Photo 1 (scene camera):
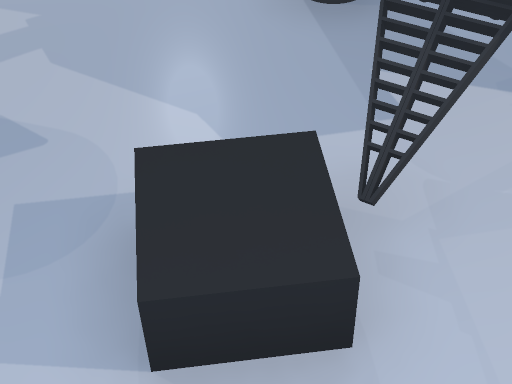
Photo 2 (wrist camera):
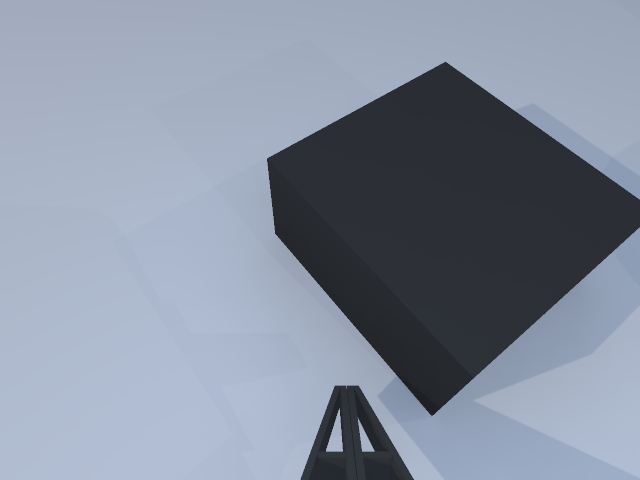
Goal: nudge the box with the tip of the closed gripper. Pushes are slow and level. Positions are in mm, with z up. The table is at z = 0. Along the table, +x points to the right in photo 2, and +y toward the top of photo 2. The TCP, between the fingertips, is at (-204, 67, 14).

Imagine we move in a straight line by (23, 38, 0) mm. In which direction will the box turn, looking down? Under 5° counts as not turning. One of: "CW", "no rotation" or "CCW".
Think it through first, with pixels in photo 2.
The push goes from (346, 395) to (416, 271).
In photo 2, it goes mostly up.
The center of mass is at (439, 224). Projected to the push's height, it's at (434, 235).
The push's line passes through the center of mass.
Pushing up, through the center of mass, slides it with almost no turn.
Answer: no rotation
